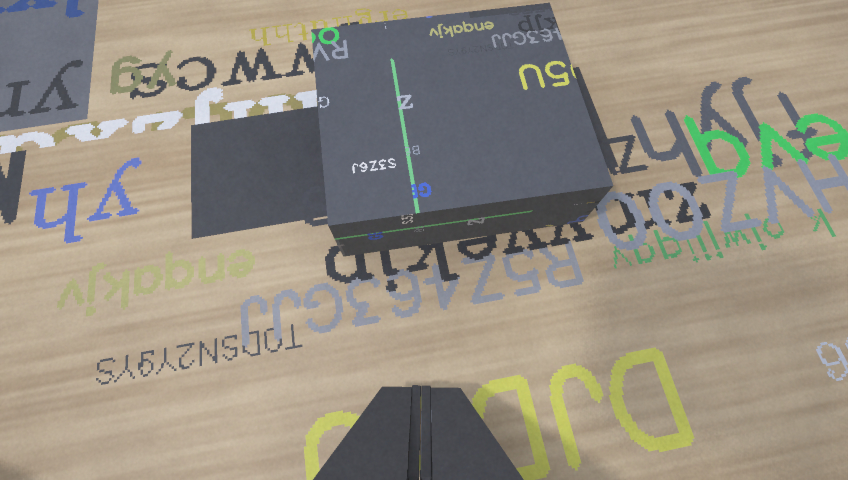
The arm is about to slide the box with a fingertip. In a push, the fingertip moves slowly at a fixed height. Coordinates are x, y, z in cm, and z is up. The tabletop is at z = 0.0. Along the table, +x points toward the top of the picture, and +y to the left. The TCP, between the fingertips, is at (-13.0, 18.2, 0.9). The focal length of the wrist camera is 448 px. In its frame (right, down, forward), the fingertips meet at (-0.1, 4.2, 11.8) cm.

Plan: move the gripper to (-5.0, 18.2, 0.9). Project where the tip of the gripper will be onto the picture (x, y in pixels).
(422, 140)

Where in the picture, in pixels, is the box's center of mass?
(448, 127)

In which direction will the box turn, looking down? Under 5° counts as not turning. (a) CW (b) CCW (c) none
a

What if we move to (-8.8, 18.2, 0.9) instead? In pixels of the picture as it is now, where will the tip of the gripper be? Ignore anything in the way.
(421, 249)

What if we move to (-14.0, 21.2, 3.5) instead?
(269, 449)

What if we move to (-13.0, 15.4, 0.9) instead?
(529, 401)

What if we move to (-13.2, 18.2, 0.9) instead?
(421, 408)

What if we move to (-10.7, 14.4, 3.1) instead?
(583, 295)
